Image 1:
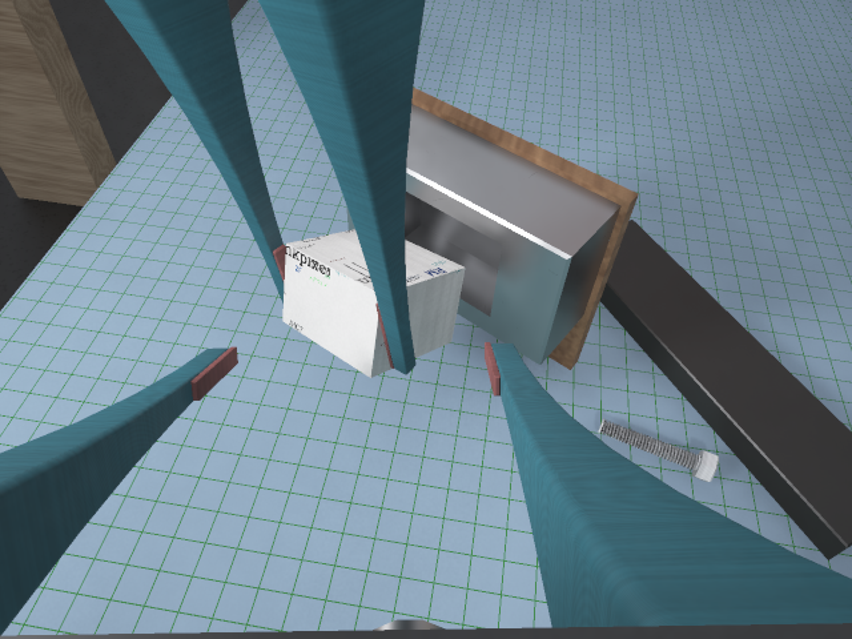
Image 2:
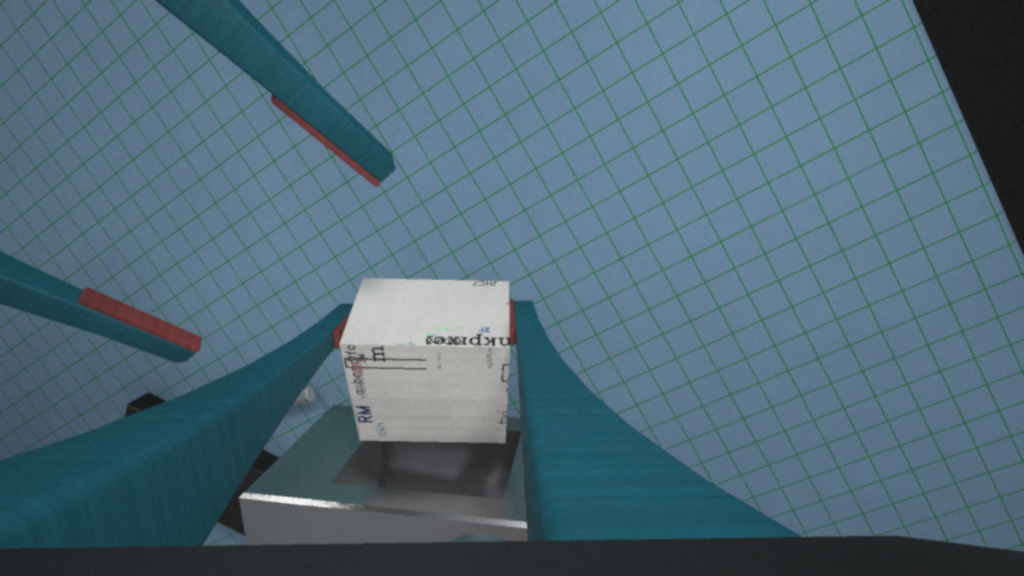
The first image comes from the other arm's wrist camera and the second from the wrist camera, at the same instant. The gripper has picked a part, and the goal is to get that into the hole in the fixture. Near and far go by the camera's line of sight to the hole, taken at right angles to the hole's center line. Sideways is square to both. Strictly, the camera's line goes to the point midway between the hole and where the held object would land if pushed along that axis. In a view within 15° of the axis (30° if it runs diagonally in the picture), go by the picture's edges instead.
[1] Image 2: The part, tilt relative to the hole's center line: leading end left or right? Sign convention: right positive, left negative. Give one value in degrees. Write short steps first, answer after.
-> Leading end at (437, 404)
30 mm back along its center line: (431, 325)
If it were straight, that would be at (431, 304)
The difference has a component of 1.2 px left
At about 3.83 px/mm, that's 1.2 / 3.83 = 0.3 mm
Its tail end leans asin(0.3 / 30) = 1° that way, so its leading end points right
Final answer: 1
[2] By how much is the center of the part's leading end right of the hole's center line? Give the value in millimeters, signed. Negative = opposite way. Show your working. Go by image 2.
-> Leading end at (437, 404), hole at (433, 455)
Gap along the axis ≈ 12.9 mm
Pushed straight in, it lands at (439, 444)
Its miss has a component of 7.0 px right
Scale that way ≈ 3.5 px/mm
Offset = 7.0 / 3.5 = 2.0 mm
Final answer: 2.0
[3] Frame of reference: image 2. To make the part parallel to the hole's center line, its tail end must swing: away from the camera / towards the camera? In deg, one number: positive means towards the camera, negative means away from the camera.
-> -22
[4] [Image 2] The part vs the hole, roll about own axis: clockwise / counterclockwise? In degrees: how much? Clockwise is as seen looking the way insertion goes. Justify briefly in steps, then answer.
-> Across its leading end, its midline runs from (369, 403) to (505, 405)
Matched to the hole, that would run from (372, 394) to (504, 415)
So it's rolled about 10° counterclockwise
Final answer: Counterclockwise, 10 deg
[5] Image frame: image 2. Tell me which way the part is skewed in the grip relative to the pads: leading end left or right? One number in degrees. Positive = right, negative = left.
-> -2
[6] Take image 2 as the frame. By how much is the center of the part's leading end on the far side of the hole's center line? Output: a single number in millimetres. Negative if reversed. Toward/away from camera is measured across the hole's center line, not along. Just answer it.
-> 5.1
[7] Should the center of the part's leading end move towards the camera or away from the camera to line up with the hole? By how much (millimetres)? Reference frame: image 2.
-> Towards, 5.1 mm
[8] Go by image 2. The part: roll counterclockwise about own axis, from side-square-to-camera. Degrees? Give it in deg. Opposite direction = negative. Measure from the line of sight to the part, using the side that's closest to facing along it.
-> -9
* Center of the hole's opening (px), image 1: (438, 249)
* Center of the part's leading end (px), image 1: (411, 282)
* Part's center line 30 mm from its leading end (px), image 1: (341, 304)
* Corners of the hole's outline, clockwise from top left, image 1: (383, 179), (502, 244), (490, 316), (385, 252)
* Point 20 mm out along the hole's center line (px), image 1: (397, 283)
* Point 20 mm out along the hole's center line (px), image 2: (429, 390)
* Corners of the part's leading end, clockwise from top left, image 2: (377, 371), (505, 373), (505, 442), (359, 440)
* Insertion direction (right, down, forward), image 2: [0.02, 0.97, 0.25]
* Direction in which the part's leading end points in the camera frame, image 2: [-0.03, 0.80, 0.59]
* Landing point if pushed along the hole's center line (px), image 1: (436, 261)
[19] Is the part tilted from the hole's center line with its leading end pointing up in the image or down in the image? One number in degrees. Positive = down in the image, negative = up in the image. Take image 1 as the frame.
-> 16
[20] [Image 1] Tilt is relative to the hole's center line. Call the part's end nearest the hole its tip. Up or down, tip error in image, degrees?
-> Down 16°
